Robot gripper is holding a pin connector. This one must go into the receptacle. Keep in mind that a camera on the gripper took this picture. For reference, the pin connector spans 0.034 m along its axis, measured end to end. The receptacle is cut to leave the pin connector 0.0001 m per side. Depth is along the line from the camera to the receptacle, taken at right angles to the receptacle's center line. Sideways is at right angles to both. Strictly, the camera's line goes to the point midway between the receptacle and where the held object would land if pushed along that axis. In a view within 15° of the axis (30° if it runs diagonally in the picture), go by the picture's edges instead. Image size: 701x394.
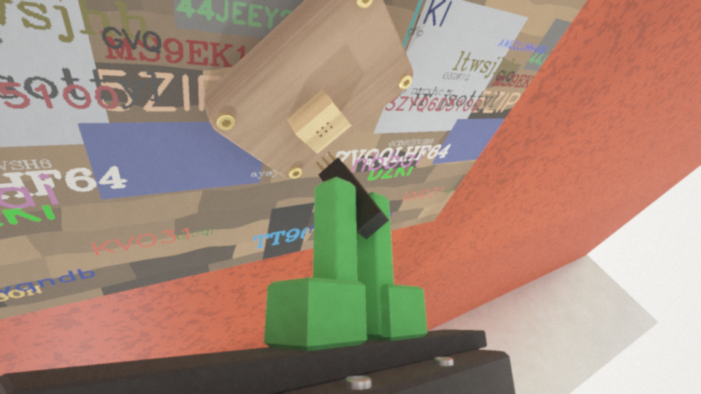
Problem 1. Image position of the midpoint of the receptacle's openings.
x=324, y=129

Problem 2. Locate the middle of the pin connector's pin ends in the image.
x=324, y=159

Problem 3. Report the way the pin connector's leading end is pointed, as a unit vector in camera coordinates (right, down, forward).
[-0.45, -0.62, 0.64]

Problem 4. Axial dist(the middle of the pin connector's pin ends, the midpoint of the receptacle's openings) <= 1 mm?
no

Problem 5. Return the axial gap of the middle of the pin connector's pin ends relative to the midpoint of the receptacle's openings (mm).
14.7 mm

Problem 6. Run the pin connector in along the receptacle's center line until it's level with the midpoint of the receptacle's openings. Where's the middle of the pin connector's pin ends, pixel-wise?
x=309, y=133

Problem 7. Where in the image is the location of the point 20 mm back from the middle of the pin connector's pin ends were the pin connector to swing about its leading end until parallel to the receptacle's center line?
x=350, y=200

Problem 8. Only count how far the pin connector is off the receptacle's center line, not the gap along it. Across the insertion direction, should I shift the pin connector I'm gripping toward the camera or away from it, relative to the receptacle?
I should shift it away from the camera.

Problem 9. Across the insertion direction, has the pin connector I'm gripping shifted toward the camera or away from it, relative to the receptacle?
It has shifted toward the camera.

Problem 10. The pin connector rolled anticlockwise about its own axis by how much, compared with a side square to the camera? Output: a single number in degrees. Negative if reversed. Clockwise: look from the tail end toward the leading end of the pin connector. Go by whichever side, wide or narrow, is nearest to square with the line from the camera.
8

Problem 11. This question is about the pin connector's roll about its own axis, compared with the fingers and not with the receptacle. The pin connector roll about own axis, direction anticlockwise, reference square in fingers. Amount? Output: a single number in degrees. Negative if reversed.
-16

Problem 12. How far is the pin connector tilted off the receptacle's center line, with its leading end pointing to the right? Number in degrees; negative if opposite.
-3

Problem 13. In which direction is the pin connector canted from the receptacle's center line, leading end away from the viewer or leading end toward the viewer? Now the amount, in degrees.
away, 6 degrees

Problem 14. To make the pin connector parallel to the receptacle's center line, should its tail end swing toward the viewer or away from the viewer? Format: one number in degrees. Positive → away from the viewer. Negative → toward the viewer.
6
